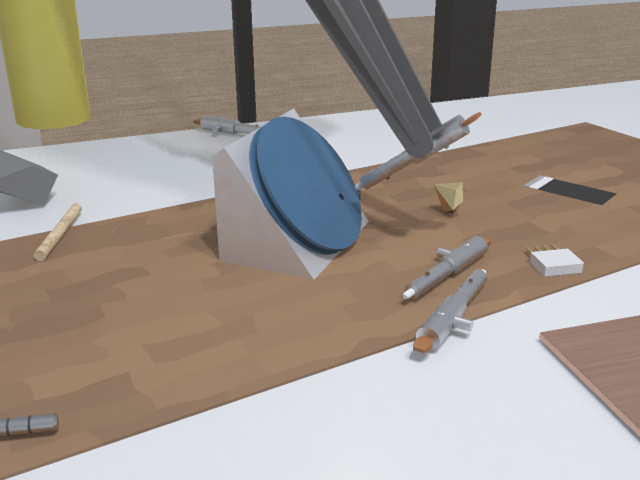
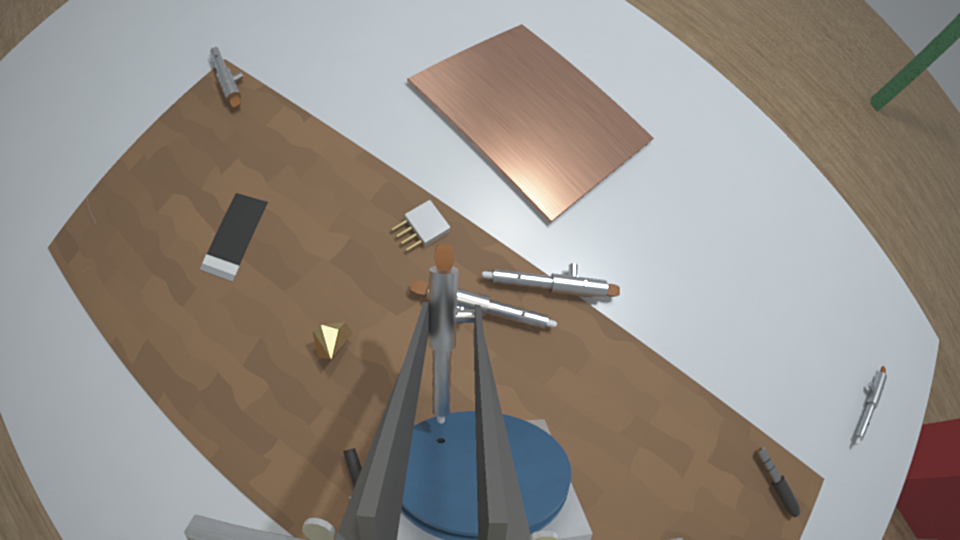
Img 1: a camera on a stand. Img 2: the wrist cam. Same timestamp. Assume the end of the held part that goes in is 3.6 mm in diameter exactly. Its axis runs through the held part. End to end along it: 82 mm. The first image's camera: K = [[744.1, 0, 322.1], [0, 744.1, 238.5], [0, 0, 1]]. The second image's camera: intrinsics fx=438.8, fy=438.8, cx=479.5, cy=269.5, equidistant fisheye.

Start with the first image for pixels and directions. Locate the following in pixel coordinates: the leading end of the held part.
[356, 187]
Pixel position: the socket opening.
[341, 196]
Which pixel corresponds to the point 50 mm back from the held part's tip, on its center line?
[428, 145]
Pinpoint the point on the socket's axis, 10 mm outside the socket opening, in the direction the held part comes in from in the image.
[354, 188]
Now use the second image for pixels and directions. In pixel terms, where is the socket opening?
[440, 440]
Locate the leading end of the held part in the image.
[441, 421]
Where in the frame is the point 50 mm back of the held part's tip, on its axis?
[442, 322]
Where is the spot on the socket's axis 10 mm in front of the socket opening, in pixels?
[441, 424]
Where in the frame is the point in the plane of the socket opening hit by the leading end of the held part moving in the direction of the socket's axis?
[440, 440]
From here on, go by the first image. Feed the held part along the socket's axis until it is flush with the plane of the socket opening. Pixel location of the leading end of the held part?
[341, 196]
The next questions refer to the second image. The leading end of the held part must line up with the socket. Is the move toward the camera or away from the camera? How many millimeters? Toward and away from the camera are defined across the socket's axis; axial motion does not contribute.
0.0 mm
